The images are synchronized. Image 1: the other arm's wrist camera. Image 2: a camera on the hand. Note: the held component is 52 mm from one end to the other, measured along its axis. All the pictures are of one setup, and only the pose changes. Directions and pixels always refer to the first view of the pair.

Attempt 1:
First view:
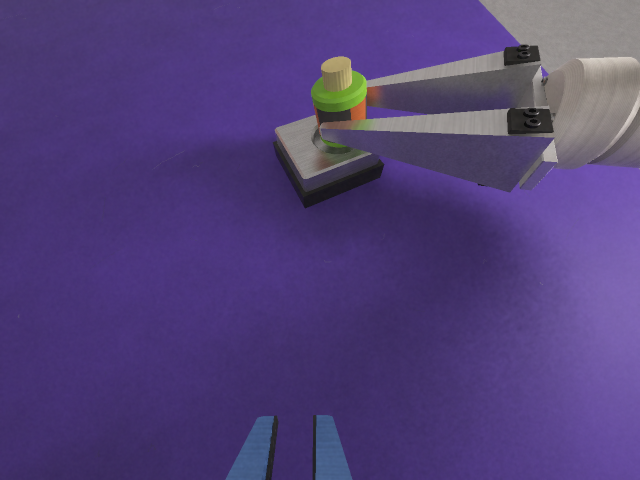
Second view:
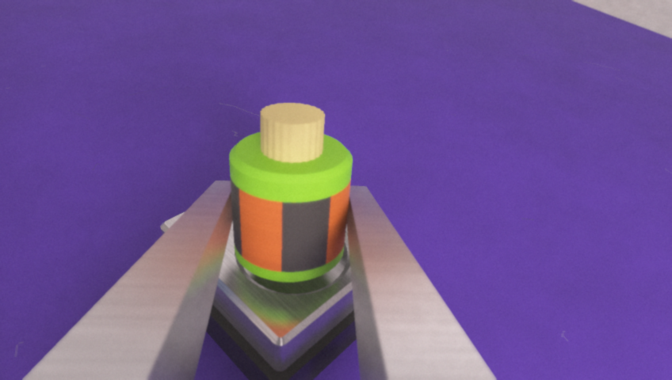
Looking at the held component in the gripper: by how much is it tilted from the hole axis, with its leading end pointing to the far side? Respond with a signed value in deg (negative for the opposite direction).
-2
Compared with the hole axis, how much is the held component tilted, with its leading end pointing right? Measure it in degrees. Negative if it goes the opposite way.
10

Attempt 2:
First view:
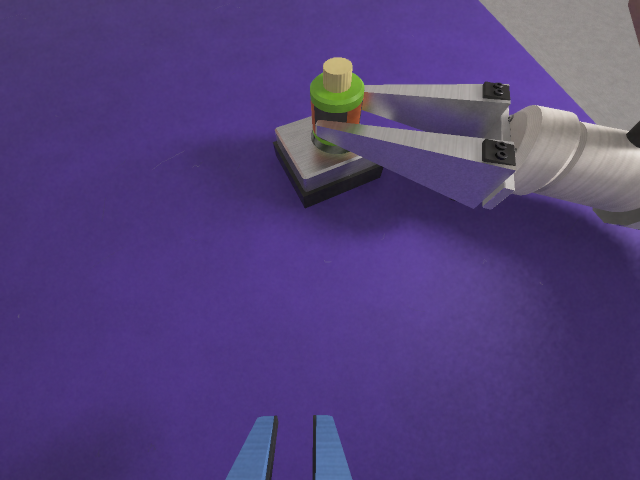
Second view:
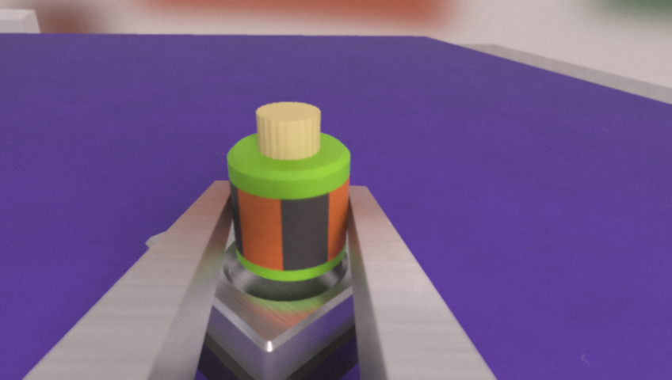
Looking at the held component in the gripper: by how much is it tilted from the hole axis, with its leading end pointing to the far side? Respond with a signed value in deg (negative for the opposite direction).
2
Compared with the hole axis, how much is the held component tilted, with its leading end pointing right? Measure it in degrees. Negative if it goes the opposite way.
1

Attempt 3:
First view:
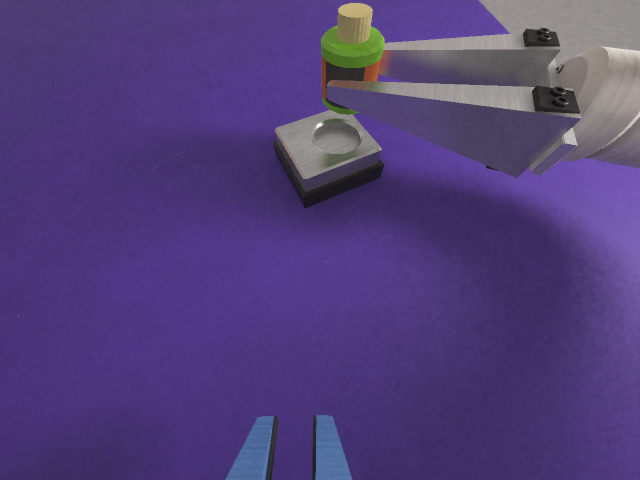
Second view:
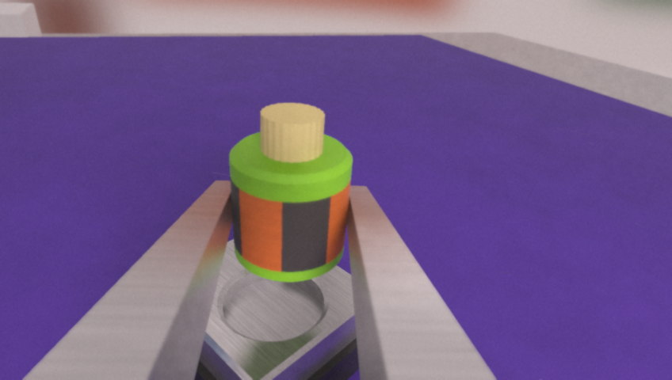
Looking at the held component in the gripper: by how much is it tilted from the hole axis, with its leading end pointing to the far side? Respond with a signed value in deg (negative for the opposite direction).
0
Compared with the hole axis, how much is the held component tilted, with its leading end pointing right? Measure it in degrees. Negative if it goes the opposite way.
0
